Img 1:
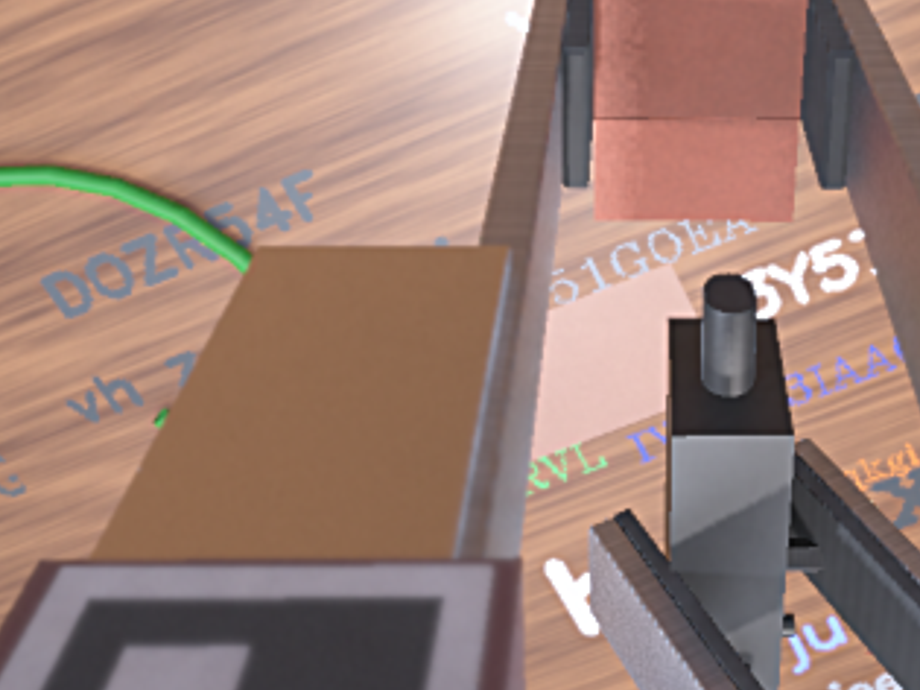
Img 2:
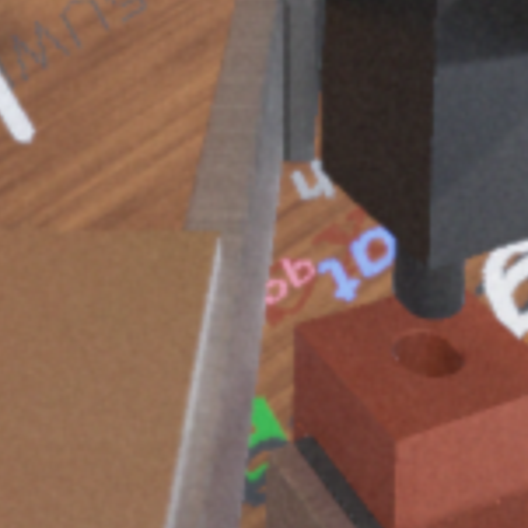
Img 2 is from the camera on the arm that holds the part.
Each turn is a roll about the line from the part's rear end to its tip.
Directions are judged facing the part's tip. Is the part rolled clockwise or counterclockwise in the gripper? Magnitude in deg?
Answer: 29° clockwise

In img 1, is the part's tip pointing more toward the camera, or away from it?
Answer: toward

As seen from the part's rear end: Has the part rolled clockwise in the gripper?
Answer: no

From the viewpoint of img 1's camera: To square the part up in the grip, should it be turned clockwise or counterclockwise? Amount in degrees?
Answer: 29° counterclockwise
